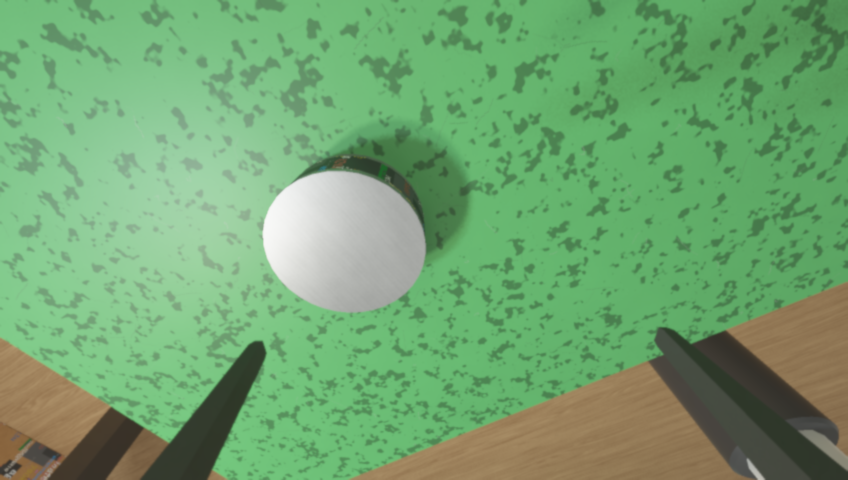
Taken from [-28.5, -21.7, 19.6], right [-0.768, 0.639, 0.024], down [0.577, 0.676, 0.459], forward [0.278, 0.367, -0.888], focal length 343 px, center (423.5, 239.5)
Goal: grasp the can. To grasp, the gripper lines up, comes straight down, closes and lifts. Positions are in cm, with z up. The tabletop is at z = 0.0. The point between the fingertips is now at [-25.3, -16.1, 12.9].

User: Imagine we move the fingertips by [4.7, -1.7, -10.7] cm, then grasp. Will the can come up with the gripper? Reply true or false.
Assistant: true
